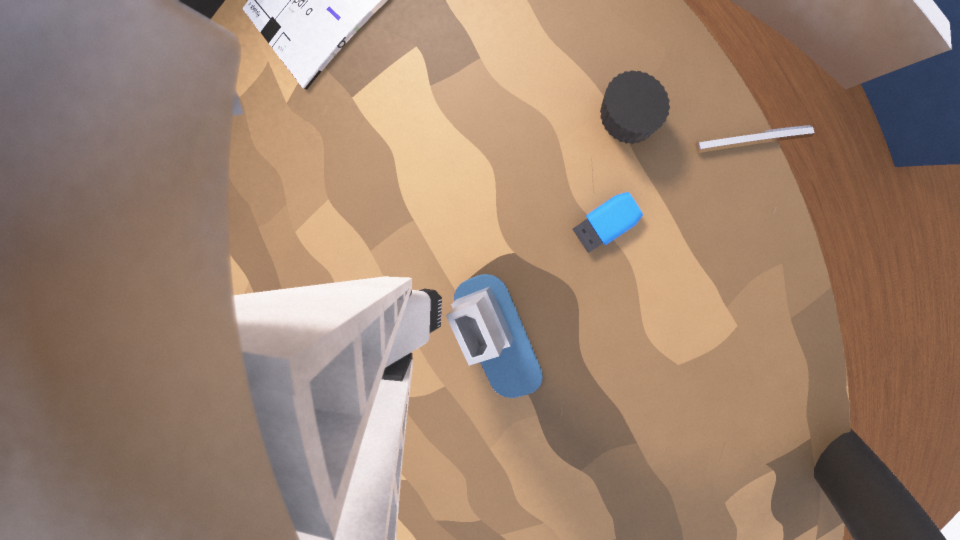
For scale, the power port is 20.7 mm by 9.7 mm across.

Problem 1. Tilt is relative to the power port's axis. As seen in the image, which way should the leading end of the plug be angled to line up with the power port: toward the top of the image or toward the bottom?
top
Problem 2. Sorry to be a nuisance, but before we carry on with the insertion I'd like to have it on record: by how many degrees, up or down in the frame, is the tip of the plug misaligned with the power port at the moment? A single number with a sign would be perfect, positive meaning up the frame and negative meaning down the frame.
-4°
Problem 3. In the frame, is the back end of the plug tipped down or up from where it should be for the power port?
up
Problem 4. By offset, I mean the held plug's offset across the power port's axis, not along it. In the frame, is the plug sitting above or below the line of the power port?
Above
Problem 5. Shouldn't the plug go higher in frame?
No
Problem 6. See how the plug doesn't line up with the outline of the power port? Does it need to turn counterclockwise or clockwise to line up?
counterclockwise
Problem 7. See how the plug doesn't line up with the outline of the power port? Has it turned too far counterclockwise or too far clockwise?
clockwise
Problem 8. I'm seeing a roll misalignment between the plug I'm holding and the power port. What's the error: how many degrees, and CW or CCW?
27° CW
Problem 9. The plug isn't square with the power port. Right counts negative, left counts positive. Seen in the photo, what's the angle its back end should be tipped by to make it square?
-5°
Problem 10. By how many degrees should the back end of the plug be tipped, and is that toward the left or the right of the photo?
5°, toward the right.
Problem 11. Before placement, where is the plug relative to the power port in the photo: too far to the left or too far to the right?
It's too far to the left.
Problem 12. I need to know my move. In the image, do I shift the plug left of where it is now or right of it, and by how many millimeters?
Right of it, 18.6 mm
